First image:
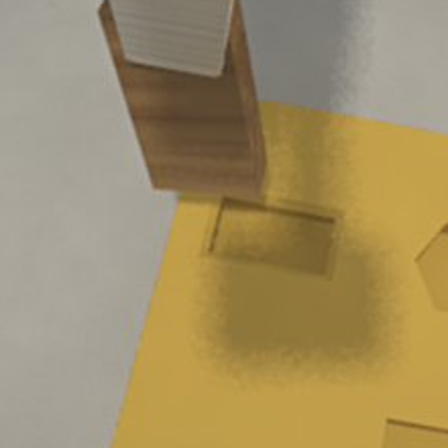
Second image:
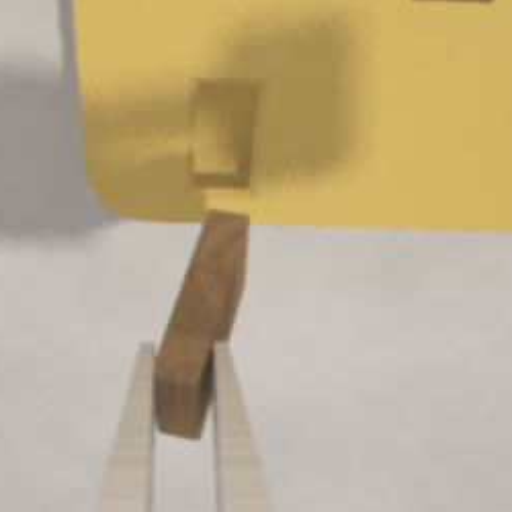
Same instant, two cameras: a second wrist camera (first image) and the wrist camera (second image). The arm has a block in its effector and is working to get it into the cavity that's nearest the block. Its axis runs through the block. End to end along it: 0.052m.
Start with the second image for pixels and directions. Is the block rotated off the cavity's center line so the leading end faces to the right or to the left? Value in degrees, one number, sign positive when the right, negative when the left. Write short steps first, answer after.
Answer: Leading end at [228, 245]
50 mm back along its center line: [178, 403]
If it were straight, that would be at [238, 383]
The difference has a component of 63.5 px to the left
At about 4.69 px/mm, that's 63.5 / 4.69 = 13.5 mm
Its rear end leans asin(13.5 / 50) = 16° that way, so its leading end points to the right
So: 16
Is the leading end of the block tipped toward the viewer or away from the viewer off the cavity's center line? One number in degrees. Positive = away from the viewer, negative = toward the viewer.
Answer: -9
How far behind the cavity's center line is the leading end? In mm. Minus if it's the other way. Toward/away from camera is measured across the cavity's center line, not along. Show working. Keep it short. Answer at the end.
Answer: The second image: leading end at [228, 245], cavity at [225, 142]
The first image: leading end at [211, 178], cavity at [272, 232]
Let g be the gap along the axis, d the offset away from the second image's camera, and s the offset to the right in the second image
s ≈ -1.0 mm
In the second image it looks 25.1 mm out along the axis: 0.45 g + 0.89 d = 25.1
In the first image it looks -14.7 mm across the axis (right is positive): -1.0 d = -14.7
Solving: g = 26.7 mm, d = 14.7 mm
So: 14.7
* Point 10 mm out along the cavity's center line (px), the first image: [274, 216]
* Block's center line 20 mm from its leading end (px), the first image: [195, 114]
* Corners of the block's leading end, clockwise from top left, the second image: [213, 209], [246, 214], [242, 278], [212, 273]
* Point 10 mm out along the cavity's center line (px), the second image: [226, 160]
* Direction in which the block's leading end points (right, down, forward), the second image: [0.26, -0.80, 0.54]
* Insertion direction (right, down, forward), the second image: [0.00, -0.71, 0.70]
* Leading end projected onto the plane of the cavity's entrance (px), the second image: [225, 191]
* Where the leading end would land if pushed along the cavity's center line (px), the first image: [215, 224]
